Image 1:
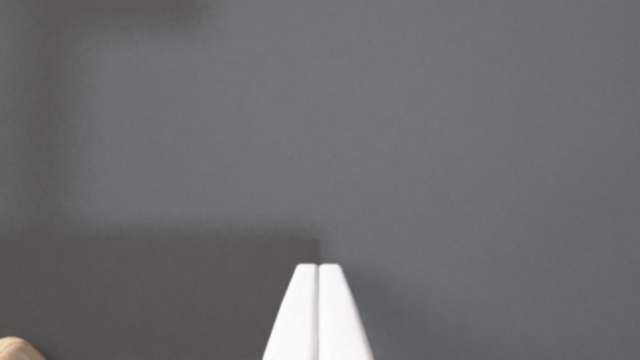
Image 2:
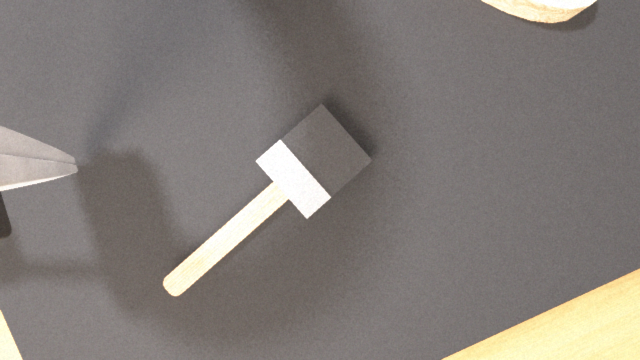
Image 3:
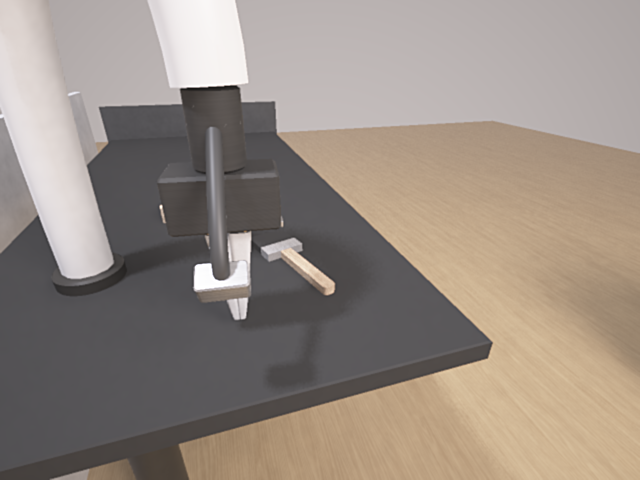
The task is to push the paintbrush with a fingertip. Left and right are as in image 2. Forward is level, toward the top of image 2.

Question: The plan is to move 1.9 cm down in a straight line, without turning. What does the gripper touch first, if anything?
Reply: The table
